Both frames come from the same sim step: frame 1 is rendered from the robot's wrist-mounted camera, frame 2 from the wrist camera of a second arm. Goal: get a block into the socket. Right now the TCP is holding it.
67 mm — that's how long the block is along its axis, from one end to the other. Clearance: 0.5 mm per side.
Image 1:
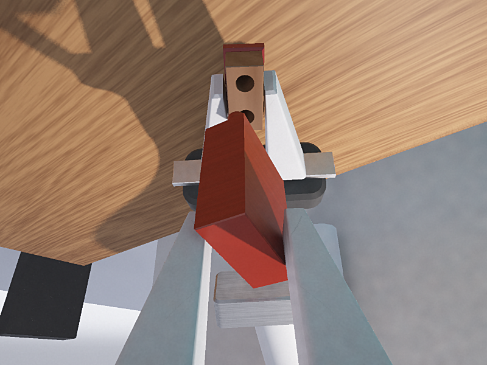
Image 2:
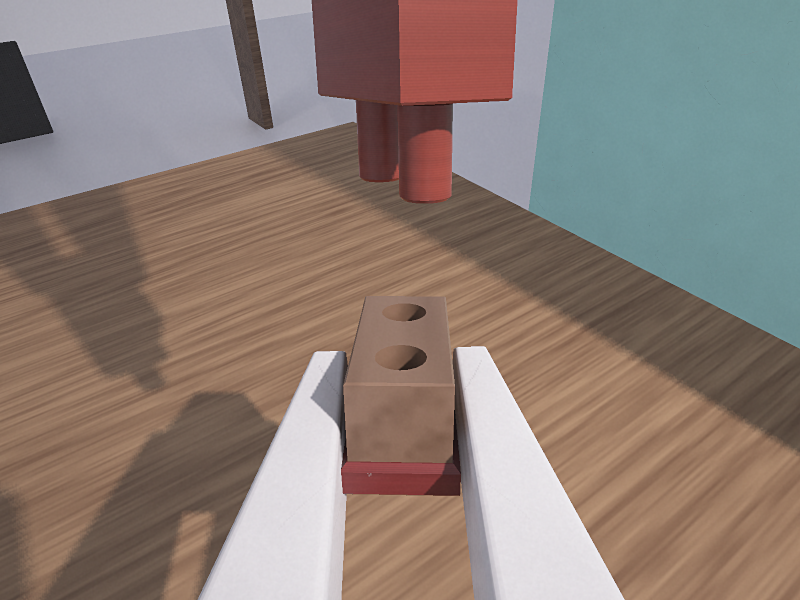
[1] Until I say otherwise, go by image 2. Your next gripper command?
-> Roll the block 24.8 degrees clockwise, as seen from its tail end. Then guide it straight in.

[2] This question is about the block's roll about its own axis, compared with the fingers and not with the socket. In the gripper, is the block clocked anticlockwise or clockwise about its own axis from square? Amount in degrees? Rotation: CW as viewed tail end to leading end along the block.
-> anticlockwise, 24.8 degrees
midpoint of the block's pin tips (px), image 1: (246, 134)
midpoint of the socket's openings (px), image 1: (245, 101)
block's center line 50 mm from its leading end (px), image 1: (248, 217)
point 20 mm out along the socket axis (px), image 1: (246, 123)
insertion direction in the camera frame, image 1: [-0.02, -0.71, 0.70]
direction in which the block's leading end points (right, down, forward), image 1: [-0.01, -0.71, 0.70]
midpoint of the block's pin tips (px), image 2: (401, 187)
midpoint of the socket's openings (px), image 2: (402, 332)
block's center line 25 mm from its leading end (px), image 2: (398, 37)
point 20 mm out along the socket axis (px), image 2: (401, 238)
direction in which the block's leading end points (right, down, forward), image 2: [0.02, 0.92, 0.38]
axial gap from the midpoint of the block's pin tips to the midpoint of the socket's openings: 30 mm
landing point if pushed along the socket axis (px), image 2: (402, 332)
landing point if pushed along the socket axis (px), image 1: (245, 101)

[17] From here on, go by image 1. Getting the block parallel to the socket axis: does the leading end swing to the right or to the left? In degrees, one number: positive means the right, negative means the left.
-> -0.6
